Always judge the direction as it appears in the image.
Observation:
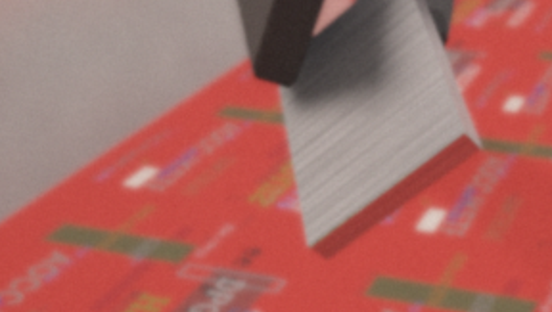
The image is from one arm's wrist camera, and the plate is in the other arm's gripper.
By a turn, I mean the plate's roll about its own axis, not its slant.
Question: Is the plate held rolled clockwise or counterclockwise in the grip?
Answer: clockwise
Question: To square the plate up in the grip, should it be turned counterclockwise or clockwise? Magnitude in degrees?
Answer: counterclockwise, 31°
